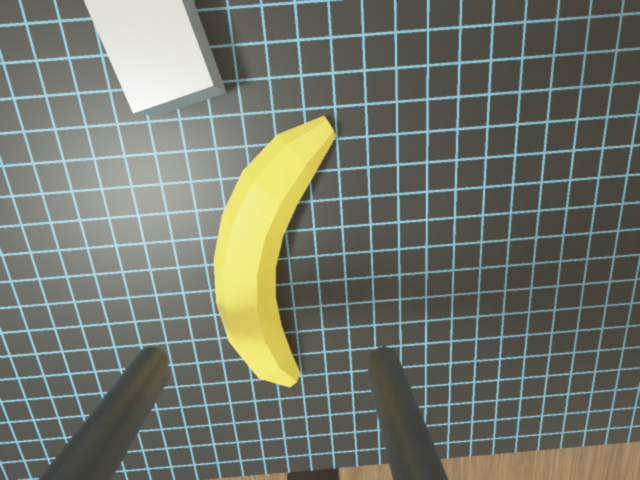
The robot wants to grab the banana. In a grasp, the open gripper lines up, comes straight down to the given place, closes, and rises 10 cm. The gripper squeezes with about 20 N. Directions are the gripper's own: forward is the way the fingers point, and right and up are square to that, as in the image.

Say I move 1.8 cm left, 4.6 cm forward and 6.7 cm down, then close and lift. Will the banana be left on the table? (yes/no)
yes

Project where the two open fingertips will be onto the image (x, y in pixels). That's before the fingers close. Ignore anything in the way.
[179, 416] and [319, 415]

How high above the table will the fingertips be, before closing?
1.2 cm

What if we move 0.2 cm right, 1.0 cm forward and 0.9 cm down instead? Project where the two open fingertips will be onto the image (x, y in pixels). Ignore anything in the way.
[184, 368] and [367, 368]

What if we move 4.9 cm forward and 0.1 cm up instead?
[203, 309] and [353, 309]

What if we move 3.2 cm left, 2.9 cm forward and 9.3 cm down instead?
[147, 478] and [294, 476]

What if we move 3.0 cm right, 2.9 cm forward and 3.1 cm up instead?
[252, 270] and [424, 271]

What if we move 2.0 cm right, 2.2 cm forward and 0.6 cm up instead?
[229, 326] and [402, 326]

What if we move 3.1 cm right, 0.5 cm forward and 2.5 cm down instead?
[249, 408] and [430, 407]

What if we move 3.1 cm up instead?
[161, 297] and [371, 297]
